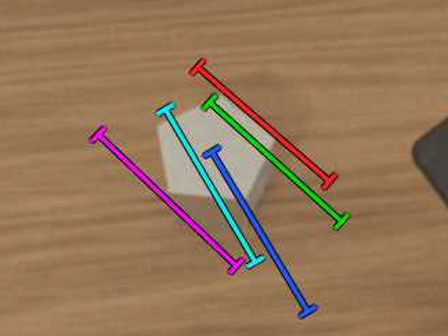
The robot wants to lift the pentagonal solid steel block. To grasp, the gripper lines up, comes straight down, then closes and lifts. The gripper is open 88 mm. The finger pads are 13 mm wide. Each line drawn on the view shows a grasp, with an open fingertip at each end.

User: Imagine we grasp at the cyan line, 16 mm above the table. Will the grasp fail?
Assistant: No
